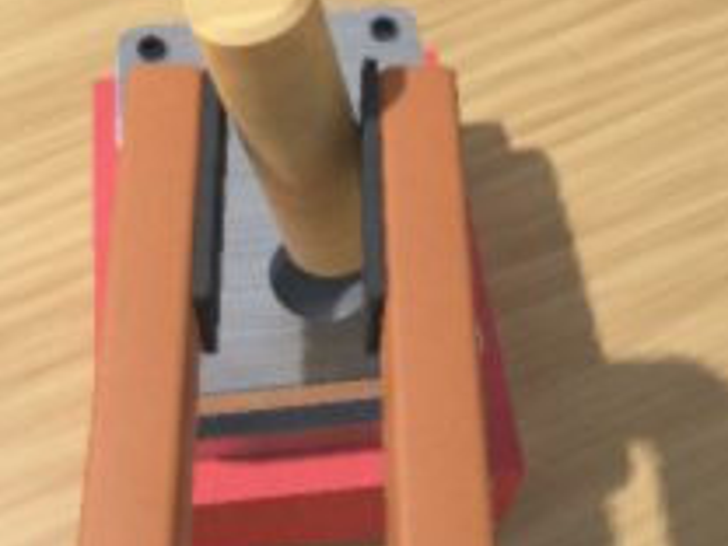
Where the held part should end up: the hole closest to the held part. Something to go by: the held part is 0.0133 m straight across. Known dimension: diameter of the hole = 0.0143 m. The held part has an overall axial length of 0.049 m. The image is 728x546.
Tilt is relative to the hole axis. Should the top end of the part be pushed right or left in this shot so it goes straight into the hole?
Right.

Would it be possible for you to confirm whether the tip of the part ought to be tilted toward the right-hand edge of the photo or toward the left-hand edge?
It ought to be tilted toward the left-hand edge.

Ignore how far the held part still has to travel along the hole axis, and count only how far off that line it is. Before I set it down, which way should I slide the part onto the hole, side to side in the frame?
Left

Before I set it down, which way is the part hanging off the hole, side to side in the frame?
Right
